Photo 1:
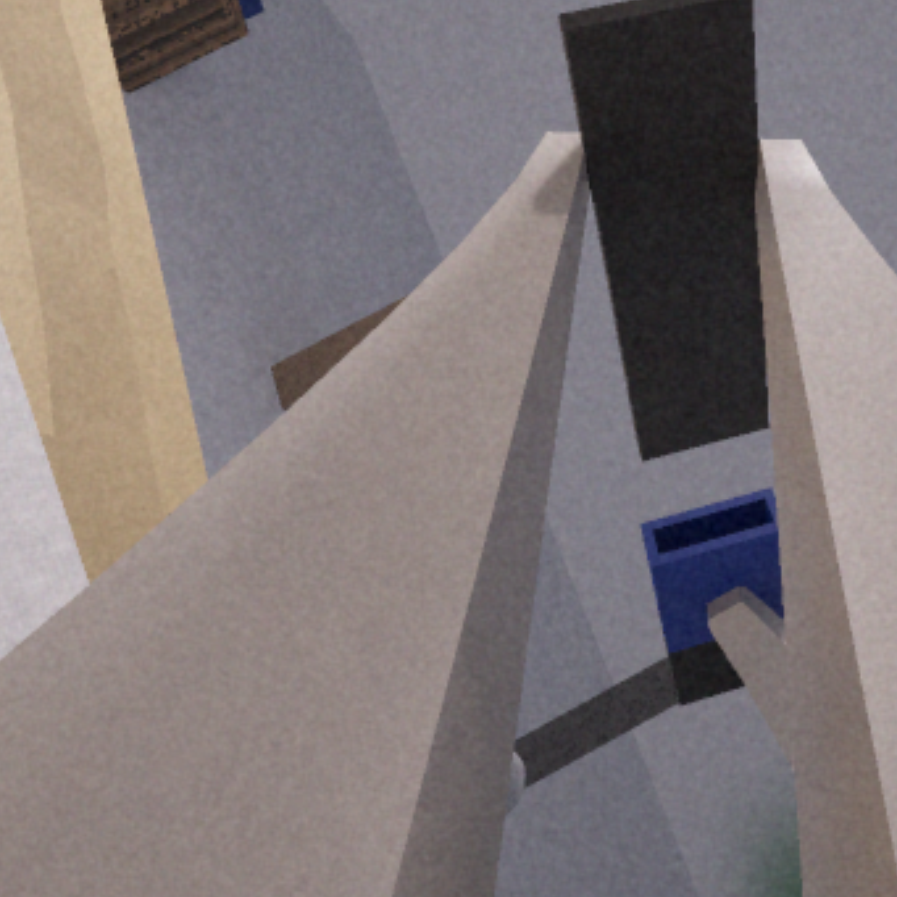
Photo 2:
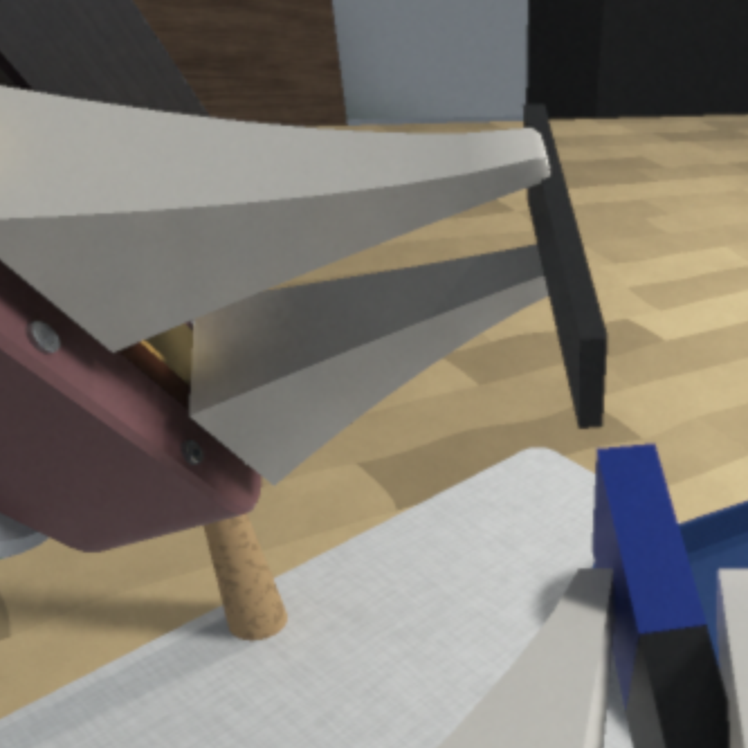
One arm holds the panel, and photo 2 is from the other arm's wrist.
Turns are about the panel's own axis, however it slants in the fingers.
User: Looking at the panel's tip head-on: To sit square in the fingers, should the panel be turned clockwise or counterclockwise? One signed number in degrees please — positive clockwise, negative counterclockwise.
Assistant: -15.5

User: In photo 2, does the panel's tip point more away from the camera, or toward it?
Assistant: Toward
